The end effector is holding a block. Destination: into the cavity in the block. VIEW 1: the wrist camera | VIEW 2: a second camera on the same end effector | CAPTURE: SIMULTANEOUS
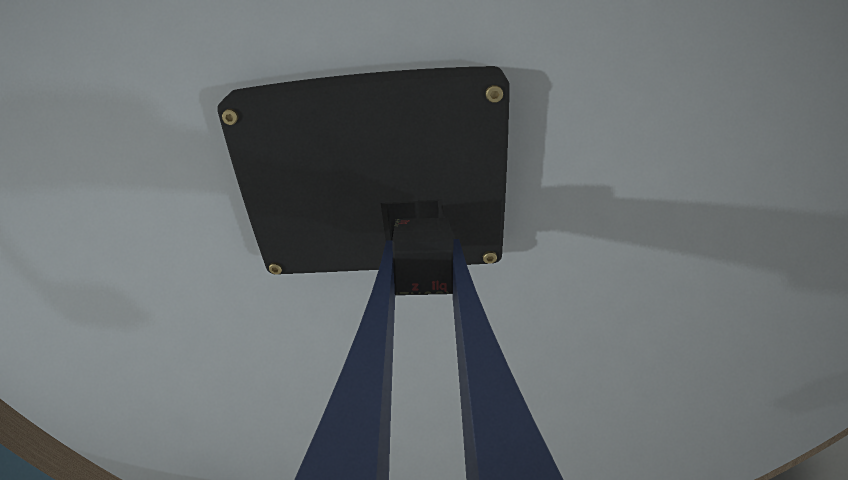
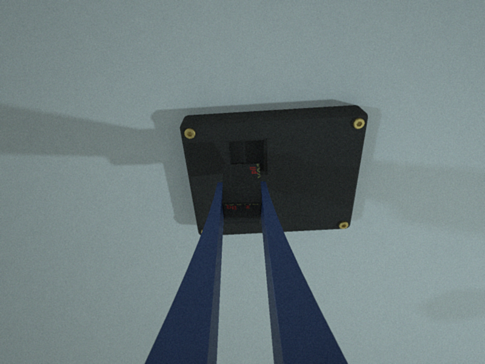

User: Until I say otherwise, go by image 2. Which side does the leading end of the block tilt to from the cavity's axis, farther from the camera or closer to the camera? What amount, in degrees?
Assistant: 19 deg closer
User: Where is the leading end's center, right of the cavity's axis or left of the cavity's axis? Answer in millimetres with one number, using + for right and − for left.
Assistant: -3.2
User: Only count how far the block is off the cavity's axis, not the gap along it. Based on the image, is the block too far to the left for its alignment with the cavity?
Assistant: Yes
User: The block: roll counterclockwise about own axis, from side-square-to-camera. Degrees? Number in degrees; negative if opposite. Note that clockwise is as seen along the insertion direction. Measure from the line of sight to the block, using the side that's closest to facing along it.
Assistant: 0
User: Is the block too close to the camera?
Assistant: No.
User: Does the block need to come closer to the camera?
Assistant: Yes.
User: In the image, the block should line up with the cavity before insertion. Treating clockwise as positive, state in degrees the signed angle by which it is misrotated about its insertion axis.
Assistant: +2°
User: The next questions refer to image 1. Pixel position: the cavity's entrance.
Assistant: (413, 226)
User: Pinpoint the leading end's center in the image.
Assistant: (422, 242)
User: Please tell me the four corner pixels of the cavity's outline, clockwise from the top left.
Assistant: (385, 206), (438, 203), (440, 244), (391, 247)
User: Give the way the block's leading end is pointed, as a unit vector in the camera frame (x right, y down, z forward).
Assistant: [-0.01, -0.31, 0.95]
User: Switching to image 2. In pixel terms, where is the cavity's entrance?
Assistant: (247, 158)
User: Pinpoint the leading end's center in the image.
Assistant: (241, 175)
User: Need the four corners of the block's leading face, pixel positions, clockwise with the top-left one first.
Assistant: (224, 164), (258, 163), (257, 184), (226, 185)
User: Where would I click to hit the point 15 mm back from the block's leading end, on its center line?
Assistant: (241, 197)
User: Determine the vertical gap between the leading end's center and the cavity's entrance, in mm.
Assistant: 13.9
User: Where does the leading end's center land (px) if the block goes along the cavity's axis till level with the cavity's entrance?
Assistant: (241, 162)
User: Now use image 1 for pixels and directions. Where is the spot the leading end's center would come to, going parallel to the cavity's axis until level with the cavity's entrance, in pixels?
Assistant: (421, 219)
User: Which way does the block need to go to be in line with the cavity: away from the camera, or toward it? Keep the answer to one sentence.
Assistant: It needs to go away from the camera.
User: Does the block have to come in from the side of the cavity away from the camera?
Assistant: No
